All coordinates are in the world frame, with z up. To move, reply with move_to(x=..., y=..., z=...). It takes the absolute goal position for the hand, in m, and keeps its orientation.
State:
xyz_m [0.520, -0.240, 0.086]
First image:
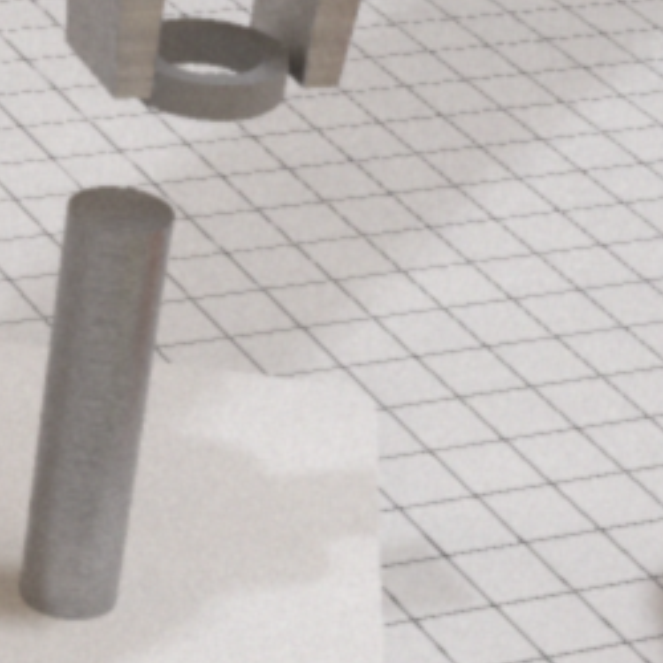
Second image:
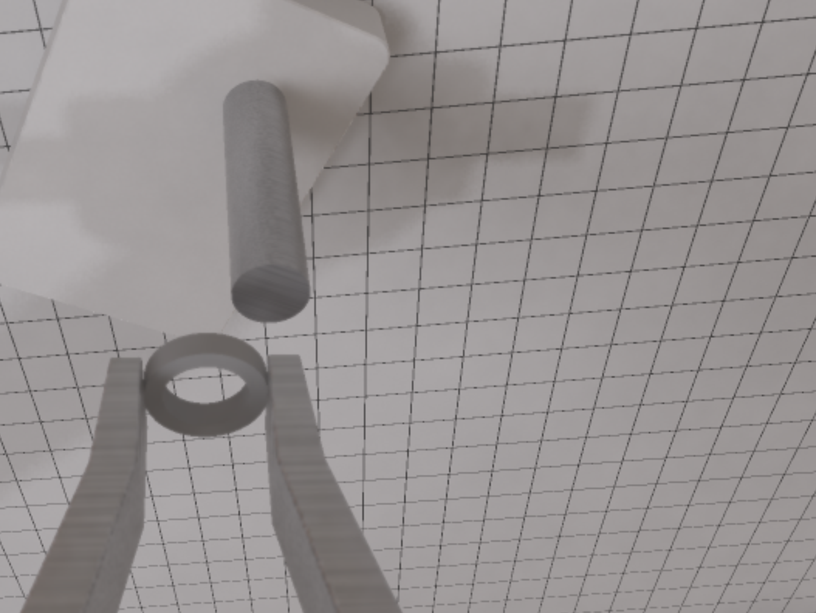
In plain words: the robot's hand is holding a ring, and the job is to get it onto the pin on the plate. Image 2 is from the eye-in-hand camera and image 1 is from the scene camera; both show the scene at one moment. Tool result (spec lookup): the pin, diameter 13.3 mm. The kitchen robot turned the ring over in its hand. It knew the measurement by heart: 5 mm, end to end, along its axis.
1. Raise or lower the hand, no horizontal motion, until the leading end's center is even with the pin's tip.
move_to(x=0.520, y=-0.240, z=0.073)
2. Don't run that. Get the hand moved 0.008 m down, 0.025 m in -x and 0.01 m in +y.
move_to(x=0.495, y=-0.230, z=0.078)
